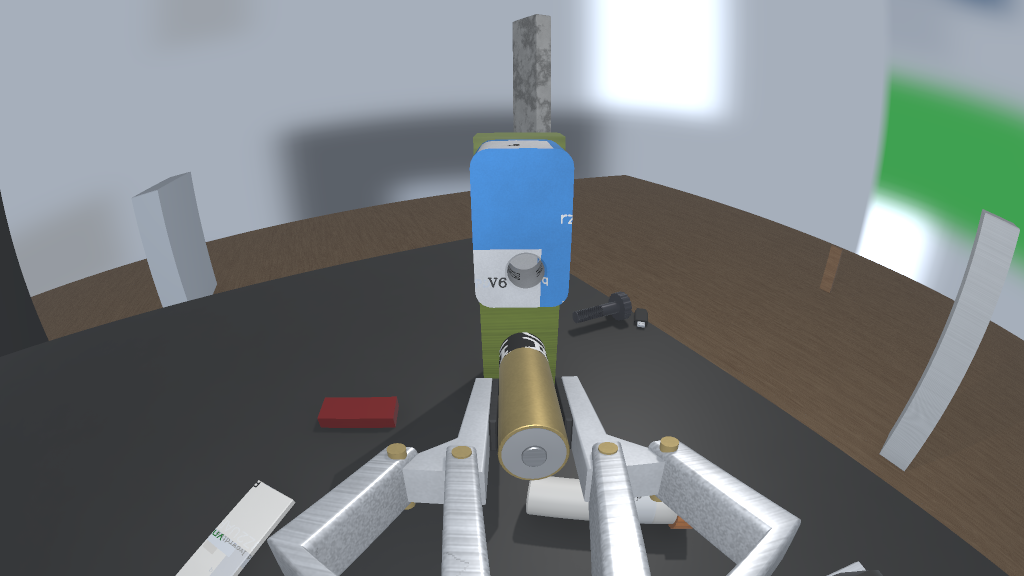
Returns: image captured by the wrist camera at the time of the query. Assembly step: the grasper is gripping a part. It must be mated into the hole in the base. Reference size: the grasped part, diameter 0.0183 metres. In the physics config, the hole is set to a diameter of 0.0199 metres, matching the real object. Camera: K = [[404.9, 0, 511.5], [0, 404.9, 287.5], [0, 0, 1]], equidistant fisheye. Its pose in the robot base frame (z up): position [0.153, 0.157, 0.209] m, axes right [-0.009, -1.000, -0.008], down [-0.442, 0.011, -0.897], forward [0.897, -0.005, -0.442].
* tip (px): x=522, y=353
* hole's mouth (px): x=526, y=272
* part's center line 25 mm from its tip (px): x=525, y=382
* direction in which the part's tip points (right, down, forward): [-0.02, -0.25, 0.97]
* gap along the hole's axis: 62.5 mm
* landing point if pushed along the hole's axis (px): x=518, y=284
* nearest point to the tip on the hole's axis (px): x=532, y=338
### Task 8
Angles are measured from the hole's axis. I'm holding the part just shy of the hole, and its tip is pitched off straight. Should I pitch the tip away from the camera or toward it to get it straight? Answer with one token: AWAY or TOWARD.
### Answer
TOWARD
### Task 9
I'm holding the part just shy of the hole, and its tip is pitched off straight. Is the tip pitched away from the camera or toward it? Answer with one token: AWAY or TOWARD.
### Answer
AWAY
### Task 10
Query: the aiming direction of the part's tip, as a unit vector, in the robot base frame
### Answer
[0.98, 0.01, -0.21]
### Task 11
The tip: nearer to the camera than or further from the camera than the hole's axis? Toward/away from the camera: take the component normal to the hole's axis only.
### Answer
further
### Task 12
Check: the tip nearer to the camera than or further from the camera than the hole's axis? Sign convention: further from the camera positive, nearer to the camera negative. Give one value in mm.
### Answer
6.8
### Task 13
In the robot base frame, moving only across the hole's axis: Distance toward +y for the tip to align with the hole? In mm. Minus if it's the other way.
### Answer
-3.8
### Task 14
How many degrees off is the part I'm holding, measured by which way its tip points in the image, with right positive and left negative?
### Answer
-1.7°
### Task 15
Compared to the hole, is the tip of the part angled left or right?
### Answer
Left.
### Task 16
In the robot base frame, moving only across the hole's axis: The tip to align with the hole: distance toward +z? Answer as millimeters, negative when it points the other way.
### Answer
7.1
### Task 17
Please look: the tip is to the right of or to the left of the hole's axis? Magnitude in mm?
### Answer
left, 4.3 mm
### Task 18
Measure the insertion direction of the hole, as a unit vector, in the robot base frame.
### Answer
[1.00, 0.00, 0.00]
